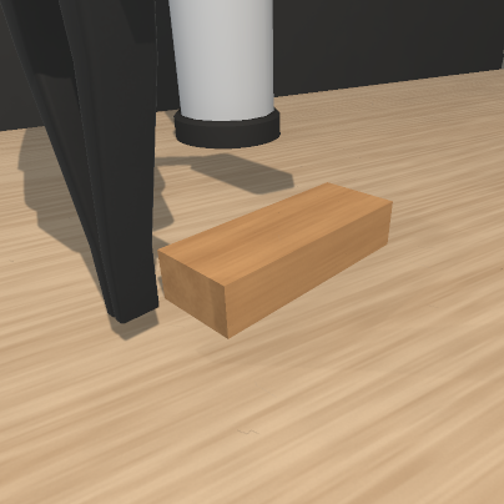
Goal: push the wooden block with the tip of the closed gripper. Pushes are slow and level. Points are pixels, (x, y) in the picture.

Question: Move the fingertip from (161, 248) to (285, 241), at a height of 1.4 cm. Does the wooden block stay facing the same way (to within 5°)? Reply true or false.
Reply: false
